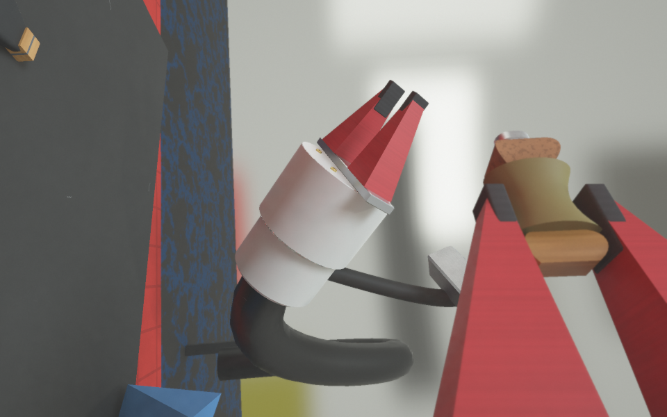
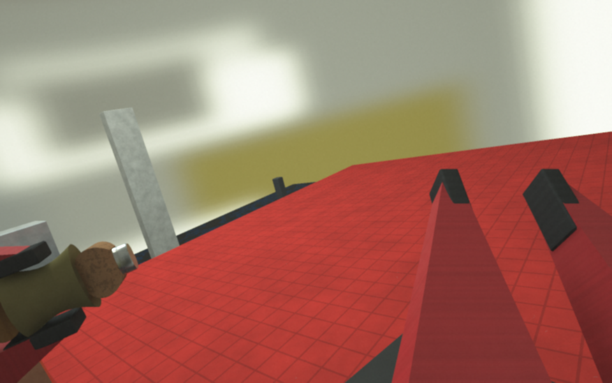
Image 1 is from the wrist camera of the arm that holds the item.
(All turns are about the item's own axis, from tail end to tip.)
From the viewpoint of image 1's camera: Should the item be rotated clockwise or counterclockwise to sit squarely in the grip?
Clockwise
